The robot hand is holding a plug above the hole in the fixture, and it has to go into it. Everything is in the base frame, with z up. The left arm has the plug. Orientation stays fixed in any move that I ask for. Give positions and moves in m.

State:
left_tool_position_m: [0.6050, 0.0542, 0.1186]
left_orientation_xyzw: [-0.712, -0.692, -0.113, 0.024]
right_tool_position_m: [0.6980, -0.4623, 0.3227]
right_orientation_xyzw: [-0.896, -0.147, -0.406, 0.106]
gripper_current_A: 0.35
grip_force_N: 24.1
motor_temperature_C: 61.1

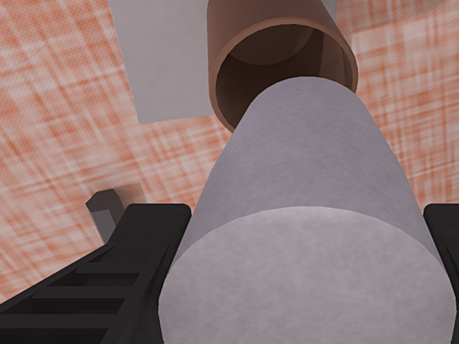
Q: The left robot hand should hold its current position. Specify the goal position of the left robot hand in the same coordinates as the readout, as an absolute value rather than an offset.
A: [0.6050, 0.0542, 0.1186]

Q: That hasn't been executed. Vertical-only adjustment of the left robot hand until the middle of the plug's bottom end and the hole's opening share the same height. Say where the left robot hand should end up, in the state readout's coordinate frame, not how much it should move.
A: [0.6050, 0.0542, 0.0995]
